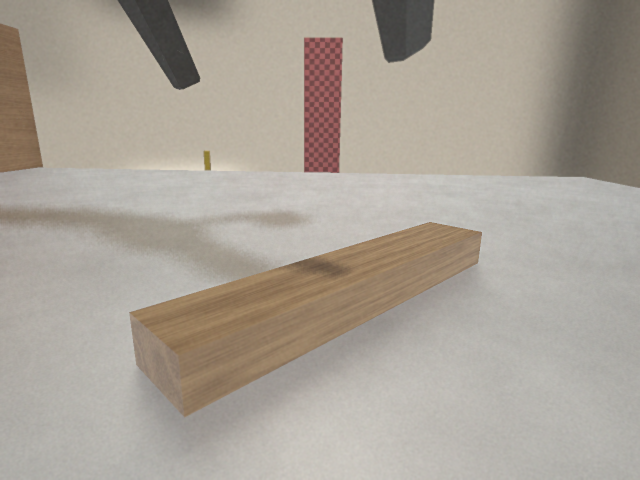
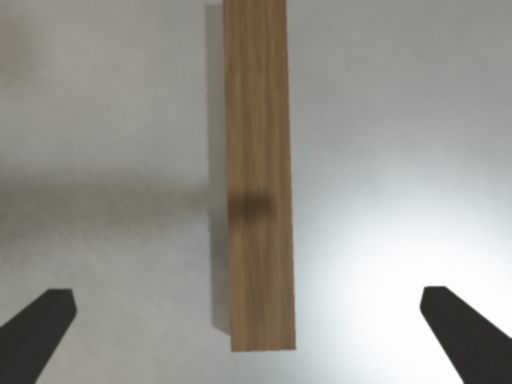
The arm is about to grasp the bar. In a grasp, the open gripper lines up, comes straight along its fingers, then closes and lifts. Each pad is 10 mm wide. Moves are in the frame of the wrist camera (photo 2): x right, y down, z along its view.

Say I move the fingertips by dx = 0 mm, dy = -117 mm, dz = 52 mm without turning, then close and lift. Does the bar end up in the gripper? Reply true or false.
false

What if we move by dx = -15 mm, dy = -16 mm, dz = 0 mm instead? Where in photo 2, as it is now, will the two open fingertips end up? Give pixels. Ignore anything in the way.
(23, 245) and (370, 242)

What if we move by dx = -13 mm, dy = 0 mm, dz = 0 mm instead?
(29, 299) and (376, 296)

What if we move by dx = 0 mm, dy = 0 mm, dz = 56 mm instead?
(139, 261) and (362, 259)
